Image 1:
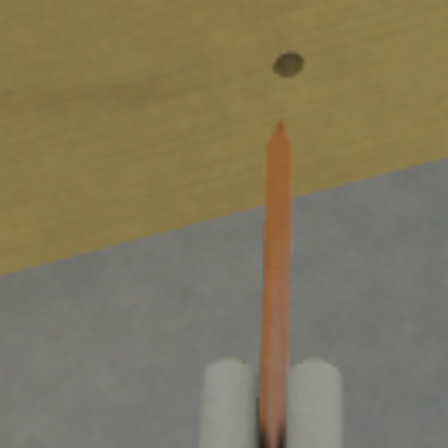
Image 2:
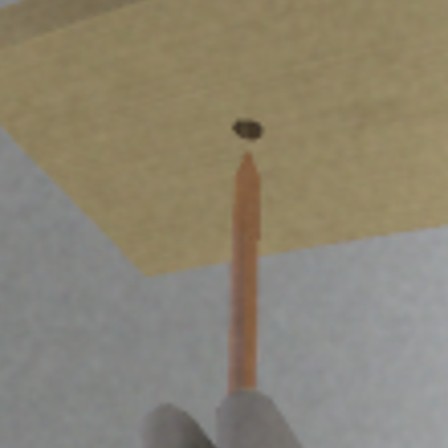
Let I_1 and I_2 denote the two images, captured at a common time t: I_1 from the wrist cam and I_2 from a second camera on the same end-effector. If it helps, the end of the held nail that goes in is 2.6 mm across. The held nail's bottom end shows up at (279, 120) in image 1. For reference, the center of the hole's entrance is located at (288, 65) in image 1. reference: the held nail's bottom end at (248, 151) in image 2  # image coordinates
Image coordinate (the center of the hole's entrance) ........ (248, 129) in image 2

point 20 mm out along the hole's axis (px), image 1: (330, 216)
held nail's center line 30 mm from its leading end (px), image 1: (274, 370)
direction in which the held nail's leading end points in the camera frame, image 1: [0.01, -0.89, 0.46]
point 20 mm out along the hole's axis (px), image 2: (203, 282)
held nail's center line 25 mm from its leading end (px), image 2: (242, 352)
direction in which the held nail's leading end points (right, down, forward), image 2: [0.01, -0.89, 0.46]
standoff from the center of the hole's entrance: 5.2 mm
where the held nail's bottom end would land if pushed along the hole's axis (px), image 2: (258, 114)
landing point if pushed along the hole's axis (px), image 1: (269, 83)
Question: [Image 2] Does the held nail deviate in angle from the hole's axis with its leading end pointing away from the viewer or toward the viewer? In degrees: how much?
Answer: away, 6°
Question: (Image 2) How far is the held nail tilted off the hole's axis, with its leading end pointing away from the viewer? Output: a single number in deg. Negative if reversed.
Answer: 6
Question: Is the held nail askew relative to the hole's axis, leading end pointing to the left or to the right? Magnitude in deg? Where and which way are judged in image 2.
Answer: left, 10°
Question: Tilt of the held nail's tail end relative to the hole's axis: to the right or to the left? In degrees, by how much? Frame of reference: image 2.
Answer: right, 10°
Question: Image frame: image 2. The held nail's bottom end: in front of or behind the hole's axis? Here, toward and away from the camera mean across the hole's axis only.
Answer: in front
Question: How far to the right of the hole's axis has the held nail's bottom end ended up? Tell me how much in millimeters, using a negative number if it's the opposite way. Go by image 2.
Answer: 0.6
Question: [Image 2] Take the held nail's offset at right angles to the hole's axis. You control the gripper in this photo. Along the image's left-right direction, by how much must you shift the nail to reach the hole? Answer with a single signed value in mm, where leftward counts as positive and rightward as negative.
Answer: +0.6 mm
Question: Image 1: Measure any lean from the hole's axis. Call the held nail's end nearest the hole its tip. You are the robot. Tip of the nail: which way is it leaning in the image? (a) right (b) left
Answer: a
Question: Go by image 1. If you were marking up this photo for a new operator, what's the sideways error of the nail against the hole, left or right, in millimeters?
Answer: Left, 2.4 mm
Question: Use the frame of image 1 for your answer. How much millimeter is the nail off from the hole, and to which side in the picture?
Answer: 2.4 mm to the left
